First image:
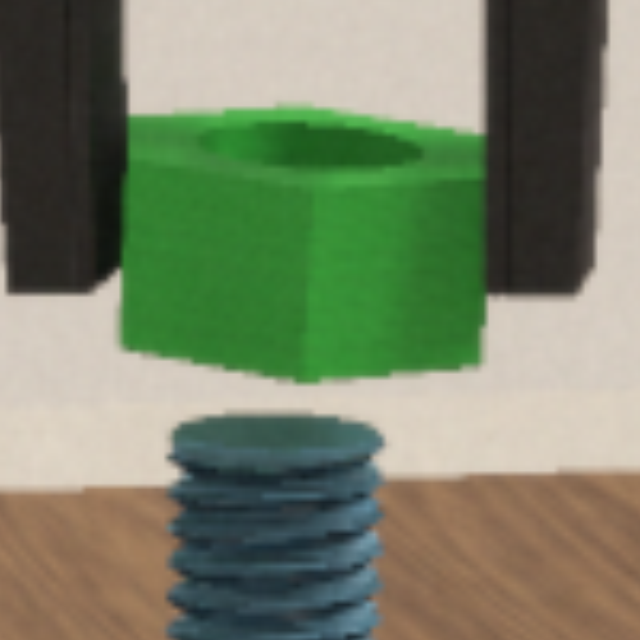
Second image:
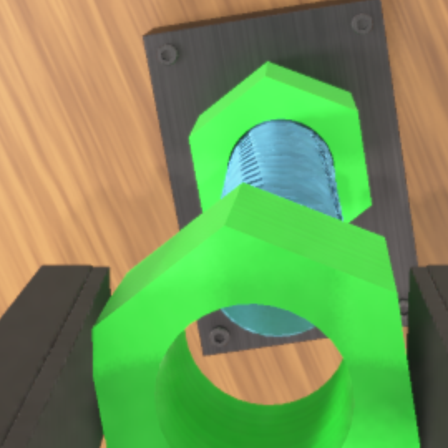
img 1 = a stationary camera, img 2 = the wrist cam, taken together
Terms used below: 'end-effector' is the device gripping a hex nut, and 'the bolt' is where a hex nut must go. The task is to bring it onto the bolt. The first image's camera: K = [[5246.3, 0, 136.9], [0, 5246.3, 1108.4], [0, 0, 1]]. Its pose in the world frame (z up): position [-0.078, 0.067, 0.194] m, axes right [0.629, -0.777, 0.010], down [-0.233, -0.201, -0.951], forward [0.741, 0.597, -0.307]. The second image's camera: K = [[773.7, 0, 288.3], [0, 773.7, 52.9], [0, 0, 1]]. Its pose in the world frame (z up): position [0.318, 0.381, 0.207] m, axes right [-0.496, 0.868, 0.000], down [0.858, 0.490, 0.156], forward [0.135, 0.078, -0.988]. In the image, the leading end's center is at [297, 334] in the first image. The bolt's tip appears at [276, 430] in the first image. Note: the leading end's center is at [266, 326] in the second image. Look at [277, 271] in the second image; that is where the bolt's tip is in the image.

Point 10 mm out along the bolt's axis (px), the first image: [278, 338]
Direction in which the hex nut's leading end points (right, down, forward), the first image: [-0.05, 0.93, 0.37]
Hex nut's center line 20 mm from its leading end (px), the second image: [253, 398]
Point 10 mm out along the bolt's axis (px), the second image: [276, 301]
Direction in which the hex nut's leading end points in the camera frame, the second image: [0.05, -0.10, 0.99]
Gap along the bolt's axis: 10 mm
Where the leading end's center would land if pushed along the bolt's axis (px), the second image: [268, 295]
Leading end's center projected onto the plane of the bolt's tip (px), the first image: [295, 424]
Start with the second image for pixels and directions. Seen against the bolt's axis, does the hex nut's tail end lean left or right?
Left
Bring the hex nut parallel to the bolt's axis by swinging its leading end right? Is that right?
No
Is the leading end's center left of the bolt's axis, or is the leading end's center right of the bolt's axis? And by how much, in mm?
Left, 1 mm
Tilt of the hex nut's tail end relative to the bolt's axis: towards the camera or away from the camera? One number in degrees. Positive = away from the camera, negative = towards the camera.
-3.3
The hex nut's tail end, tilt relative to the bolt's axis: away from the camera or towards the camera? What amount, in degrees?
Towards, 3.3°
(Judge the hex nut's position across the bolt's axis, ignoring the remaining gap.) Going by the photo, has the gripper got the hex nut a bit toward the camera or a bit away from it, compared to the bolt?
A bit away from the camera, 4 mm.
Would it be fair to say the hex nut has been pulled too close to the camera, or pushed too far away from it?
pushed
